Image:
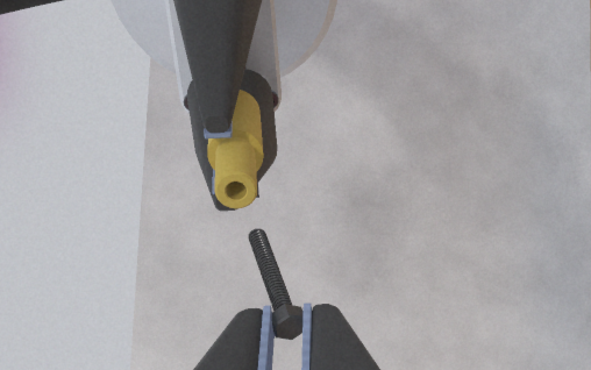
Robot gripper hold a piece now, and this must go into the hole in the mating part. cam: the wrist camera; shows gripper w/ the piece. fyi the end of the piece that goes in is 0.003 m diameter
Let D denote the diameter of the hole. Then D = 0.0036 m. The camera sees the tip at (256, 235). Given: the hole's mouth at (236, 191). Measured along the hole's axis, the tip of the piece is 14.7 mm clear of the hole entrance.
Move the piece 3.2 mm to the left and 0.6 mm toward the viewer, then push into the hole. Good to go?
Not yet. Swing the piece's back end 10° to the left and 7° toward the viewer, pivoting on its tip. Then make that move, and slide it straight in.
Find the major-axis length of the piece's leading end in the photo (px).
19 px
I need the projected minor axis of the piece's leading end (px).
14 px
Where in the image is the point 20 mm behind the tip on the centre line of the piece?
(285, 314)
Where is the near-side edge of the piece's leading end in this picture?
(256, 227)
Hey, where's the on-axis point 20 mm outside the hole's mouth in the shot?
(236, 248)
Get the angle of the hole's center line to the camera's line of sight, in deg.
27°
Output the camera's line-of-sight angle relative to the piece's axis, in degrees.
38°
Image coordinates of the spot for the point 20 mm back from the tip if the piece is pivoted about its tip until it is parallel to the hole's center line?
(260, 303)
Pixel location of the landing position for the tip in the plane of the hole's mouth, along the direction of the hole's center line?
(254, 194)
